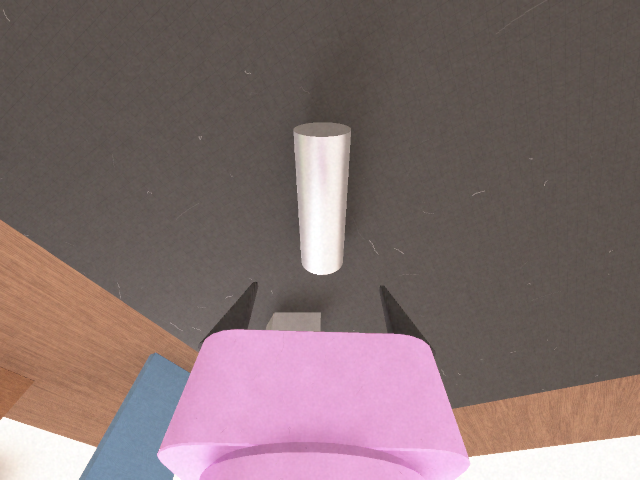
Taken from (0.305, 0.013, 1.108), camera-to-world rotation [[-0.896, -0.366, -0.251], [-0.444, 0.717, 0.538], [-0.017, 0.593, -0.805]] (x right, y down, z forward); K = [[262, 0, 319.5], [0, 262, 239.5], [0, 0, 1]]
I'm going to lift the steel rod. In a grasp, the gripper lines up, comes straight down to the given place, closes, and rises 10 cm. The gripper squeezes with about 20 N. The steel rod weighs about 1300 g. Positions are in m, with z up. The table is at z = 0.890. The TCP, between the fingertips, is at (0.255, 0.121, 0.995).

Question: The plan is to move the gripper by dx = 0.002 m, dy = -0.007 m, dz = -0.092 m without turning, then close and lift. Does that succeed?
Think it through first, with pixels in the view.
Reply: Open fingertips: (280, 202) and (365, 205)
Their height above the table: 0.013 m
Way in: clear.
The fingers overlap it by 0.028 m from their tips.
Width at the pads: 0.041 m
Once gripped, the pads press on it head-on.
Weight: about 1300 g
Center of mass: (322, 205), 0.003 m horizontally from the middle of where it's gripped
The pads can hold that.
Answer: Yes.
